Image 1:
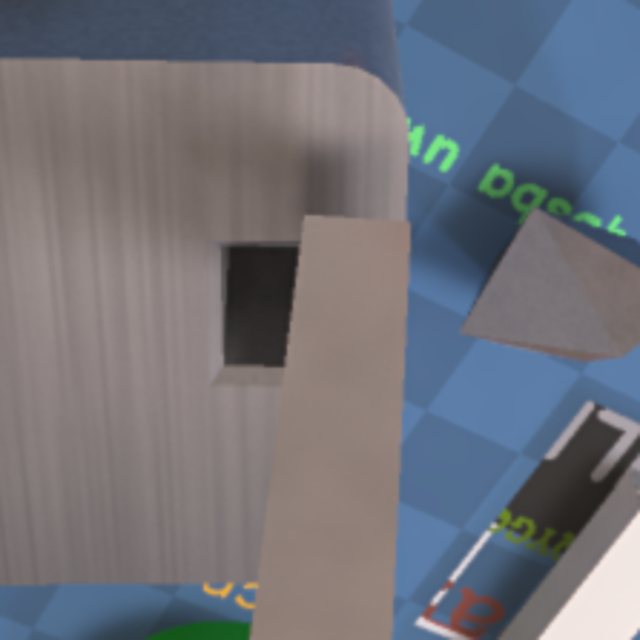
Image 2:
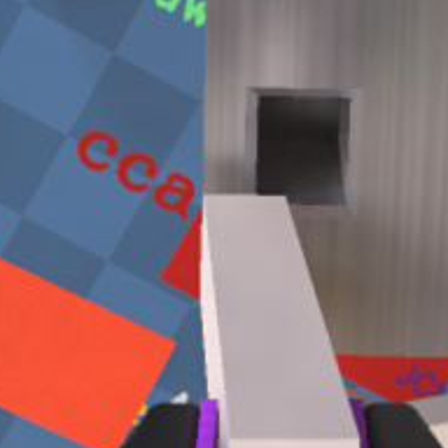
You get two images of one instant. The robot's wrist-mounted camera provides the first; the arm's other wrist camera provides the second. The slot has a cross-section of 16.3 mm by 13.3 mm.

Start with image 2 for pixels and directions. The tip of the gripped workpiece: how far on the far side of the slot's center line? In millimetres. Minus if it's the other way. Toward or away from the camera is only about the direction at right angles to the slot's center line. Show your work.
Image 2: tip at (242, 244), slot at (302, 154)
Image 1: tip at (355, 274), slot at (279, 315)
Let g be the gap along the axis, d the offset away from image 2's camera, and s the offset to the right in image 2
s ≈ -8.2 mm
In image 2 it looks 12.1 mm out along the axis: 0.3 g + 0.95 d + 0.06 s = 12.1
In image 1 it looks -4.4 mm out along the axis: 0.53 g - 0.85 d = -4.4
Solving: g = 8.6 mm, d = 10.5 mm
So: 10.5

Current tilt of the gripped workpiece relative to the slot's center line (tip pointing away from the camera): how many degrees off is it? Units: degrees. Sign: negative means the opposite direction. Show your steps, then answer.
If it were straight, the gripped workpiece would be seen about 21° from end-on
It's seen about 18° from end-on
Its rear end leans 21 - 18 = 3° towards the camera, so its tip points away from the camera
So: 3

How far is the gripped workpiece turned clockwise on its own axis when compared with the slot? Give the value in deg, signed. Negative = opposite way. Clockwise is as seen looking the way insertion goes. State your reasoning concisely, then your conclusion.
Across its tip, its midline runs from (201, 244) to (282, 245)
Matched to the slot, that would run from (201, 244) to (282, 244)
So it's rolled about 1° clockwise
So: 1

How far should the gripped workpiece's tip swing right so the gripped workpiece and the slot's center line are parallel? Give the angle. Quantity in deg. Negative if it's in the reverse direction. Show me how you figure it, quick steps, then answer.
Tip at (242, 244)
50 mm back along its center line: (268, 389)
If it were straight, that would be at (229, 415)
The difference has a component of 38.5 px right
At about 9.46 px/mm, that's 38.5 / 9.46 = 4.1 mm
Its rear end leans asin(4.1 / 50) = 5° that way, so its tip points left
So: 5
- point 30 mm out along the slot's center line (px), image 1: (279, 471)
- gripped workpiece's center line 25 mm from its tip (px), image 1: (342, 418)
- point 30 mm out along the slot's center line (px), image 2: (305, 228)
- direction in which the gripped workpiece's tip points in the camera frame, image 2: [-0.08, -0.20, 0.98]
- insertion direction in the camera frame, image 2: [0.00, -0.26, 0.97]
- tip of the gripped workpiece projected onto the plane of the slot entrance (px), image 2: (244, 223)
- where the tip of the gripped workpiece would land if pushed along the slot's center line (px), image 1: (352, 234)

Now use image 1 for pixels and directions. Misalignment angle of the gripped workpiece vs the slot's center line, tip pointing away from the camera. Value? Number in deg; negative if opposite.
-3

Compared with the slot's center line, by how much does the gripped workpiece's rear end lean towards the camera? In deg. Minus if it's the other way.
-3

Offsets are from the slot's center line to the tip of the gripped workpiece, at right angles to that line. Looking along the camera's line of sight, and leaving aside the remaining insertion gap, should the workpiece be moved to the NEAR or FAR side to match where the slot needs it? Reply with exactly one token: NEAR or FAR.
FAR
